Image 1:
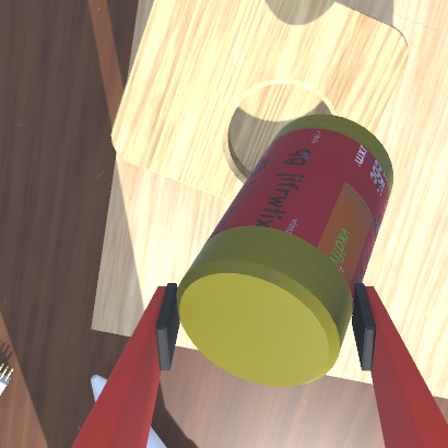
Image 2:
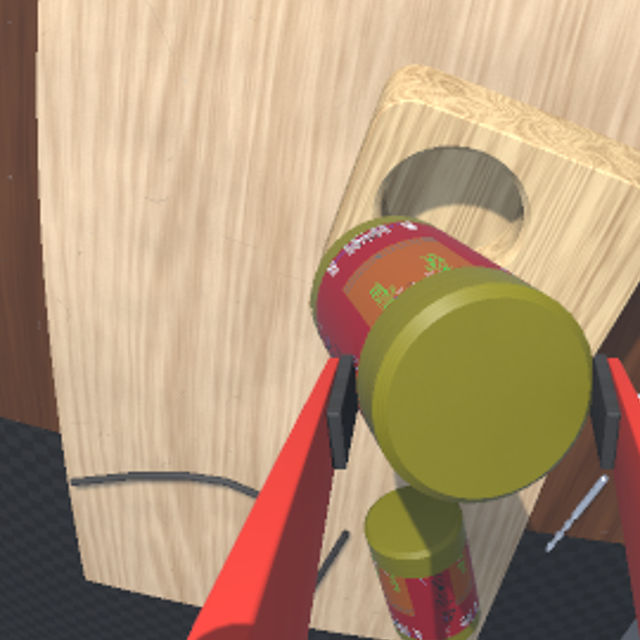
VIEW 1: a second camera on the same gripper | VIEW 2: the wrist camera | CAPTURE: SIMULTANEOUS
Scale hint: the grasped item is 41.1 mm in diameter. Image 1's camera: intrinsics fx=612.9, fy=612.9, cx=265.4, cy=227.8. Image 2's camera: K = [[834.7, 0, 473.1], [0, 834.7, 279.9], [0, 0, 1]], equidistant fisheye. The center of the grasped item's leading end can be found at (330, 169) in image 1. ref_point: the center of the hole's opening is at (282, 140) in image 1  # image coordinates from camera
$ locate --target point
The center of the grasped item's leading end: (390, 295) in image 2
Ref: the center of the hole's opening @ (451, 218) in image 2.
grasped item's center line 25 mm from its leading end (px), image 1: (308, 214)
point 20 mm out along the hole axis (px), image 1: (284, 152)
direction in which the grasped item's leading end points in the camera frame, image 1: [0.33, -0.60, 0.73]
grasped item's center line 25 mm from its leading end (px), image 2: (417, 323)
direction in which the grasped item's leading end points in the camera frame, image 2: [-0.33, -0.23, 0.92]
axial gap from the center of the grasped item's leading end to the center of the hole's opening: 40.9 mm
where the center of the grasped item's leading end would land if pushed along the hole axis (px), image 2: (402, 217)
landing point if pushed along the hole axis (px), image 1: (319, 141)
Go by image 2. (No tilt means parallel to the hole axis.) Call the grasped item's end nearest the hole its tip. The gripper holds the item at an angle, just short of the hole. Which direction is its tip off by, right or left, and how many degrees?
Left, 17 degrees
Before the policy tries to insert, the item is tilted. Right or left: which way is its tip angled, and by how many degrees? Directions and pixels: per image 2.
Left, 17 degrees
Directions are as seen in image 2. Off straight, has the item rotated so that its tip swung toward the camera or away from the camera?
Away from the camera
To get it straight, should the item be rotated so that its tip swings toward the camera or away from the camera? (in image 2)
Toward the camera
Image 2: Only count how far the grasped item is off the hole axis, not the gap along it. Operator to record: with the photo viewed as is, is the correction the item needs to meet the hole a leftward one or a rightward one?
Rightward
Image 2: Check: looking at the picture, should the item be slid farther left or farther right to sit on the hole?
Farther right
